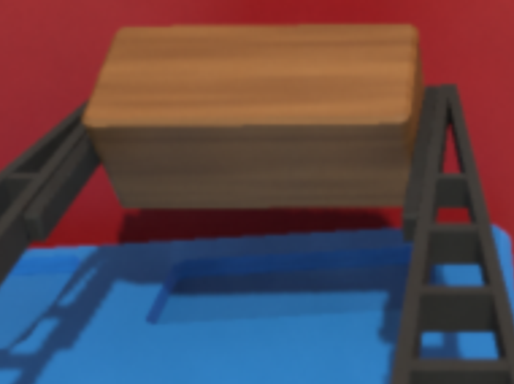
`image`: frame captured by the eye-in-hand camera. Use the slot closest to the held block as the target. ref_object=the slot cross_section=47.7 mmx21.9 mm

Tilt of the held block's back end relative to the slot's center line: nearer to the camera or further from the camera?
Nearer
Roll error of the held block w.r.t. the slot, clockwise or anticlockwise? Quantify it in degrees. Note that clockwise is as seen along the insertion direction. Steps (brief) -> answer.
Across its leading end, its midline runs from [139, 160] to [419, 158]
Matched to the slot, that would run from [137, 168] to [420, 150]
So it's rolled about 4° clockwise
Final answer: Clockwise, 4°
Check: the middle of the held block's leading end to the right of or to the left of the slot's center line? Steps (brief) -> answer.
Leading end at [279, 159], slot at [302, 282]
Gap along the axis ≈ 23.6 mm
Pushed straight in, it lands at [294, 289]
Its miss has a component of 8.0 px to the left
Scale that way ≈ 6.09 px/mm
Offset = 8.0 / 6.09 = 1.3 mm
Final answer: Left
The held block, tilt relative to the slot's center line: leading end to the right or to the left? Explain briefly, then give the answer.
Leading end at [279, 159]
20 mm back along its center line: [255, 70]
If it were straight, that would be at [265, 39]
The difference has a component of 12.5 px to the left
At about 6.84 px/mm, that's 12.5 / 6.84 = 1.8 mm
Its back end leans asin(1.8 / 20) = 5° that way, so its leading end points to the right
Final answer: Right
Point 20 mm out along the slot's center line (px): [289, 174]
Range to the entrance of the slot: 18.7 cm
